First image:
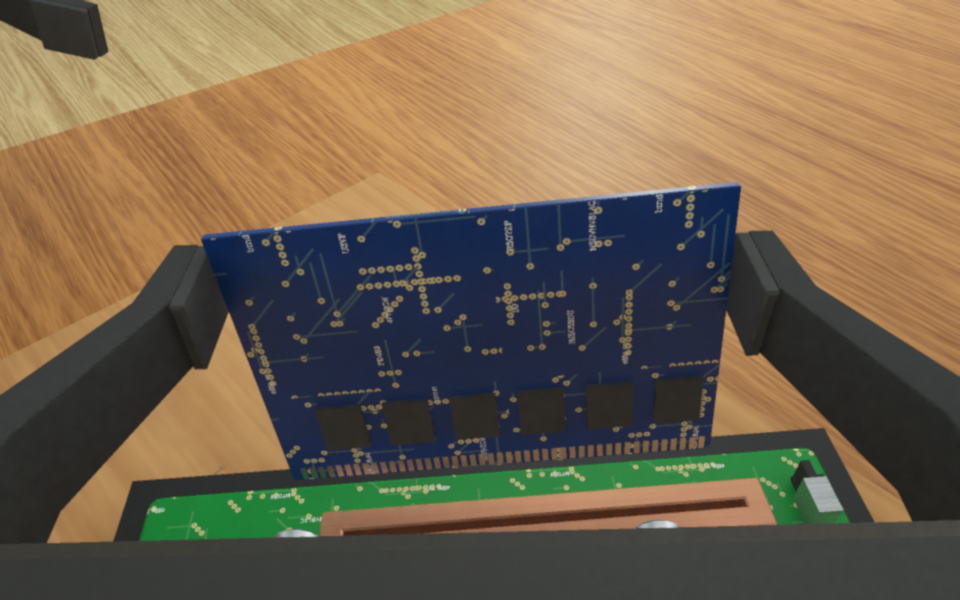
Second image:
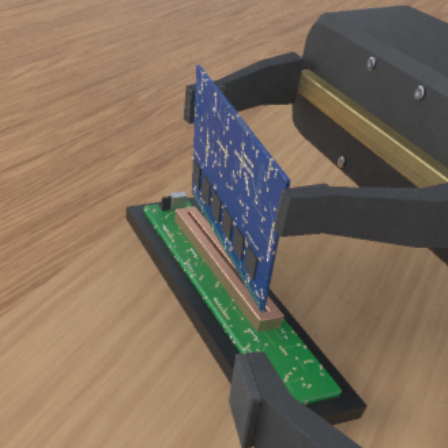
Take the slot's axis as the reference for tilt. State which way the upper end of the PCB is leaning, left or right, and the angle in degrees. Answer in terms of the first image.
Left, 6 degrees
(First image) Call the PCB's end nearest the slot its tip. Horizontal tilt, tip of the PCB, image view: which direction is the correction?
Left
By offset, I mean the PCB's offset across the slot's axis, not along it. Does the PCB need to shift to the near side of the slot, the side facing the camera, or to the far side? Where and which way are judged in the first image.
near
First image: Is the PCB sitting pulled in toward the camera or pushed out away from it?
Pushed out away from the camera, 5.4 mm.
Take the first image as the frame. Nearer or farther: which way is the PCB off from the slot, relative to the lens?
Farther
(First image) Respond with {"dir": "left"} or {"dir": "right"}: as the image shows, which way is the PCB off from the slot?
{"dir": "left"}
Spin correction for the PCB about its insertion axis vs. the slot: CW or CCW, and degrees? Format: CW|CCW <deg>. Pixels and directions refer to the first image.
CCW 4
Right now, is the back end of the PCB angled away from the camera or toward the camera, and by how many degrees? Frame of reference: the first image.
Away from the camera, 7 degrees
